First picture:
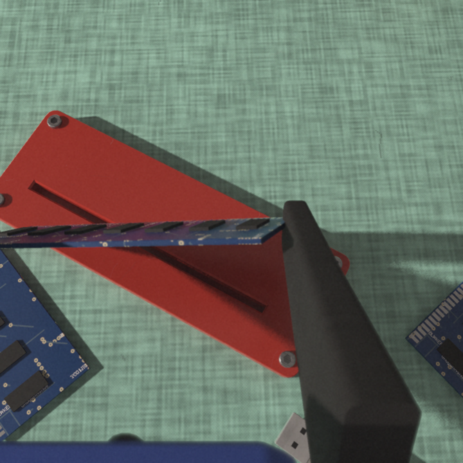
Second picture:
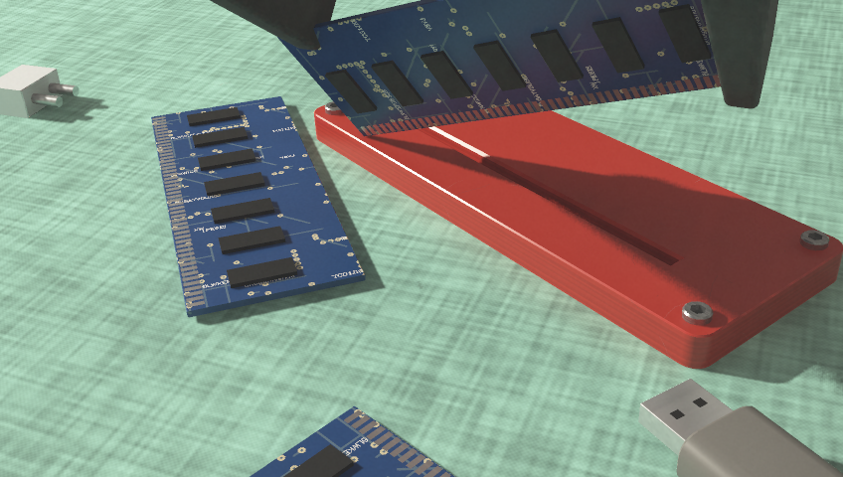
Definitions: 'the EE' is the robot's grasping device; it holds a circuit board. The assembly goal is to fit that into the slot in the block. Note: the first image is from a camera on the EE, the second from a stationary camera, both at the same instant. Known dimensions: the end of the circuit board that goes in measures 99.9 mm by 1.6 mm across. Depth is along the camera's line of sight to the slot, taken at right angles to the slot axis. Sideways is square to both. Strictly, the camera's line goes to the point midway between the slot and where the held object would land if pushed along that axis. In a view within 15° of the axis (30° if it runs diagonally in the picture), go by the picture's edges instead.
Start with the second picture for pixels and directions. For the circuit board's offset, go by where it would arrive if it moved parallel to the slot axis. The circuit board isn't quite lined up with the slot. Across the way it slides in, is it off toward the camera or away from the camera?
away
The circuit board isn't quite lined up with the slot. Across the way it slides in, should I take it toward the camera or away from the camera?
toward
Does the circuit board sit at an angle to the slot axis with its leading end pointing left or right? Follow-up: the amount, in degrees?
Right, 26 degrees
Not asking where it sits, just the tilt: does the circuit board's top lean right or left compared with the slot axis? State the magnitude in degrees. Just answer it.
Left, 26 degrees
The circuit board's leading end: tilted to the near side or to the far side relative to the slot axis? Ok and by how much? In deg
Far side, 21 degrees
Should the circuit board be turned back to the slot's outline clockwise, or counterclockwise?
clockwise
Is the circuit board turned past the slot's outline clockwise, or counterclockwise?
counterclockwise
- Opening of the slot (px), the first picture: (143, 244)
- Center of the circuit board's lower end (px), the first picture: (150, 224)
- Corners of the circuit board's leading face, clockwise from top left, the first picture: (37, 225), (285, 216), (285, 222), (38, 229)
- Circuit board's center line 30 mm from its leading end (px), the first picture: (102, 239)
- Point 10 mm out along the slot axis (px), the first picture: (139, 236)
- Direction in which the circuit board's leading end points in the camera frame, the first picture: [0.32, -0.16, 0.94]
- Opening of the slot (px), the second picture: (509, 172)
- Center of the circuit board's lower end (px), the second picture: (534, 110)
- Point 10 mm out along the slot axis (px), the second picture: (510, 135)
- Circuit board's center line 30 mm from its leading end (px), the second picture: (475, 22)
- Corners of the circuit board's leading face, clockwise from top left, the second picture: (374, 131), (737, 79), (736, 85), (372, 135)
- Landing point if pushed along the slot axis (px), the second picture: (532, 171)
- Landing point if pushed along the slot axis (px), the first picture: (157, 237)
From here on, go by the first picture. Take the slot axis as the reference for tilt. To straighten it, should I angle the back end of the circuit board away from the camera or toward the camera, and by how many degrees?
Away from the camera, 15 degrees
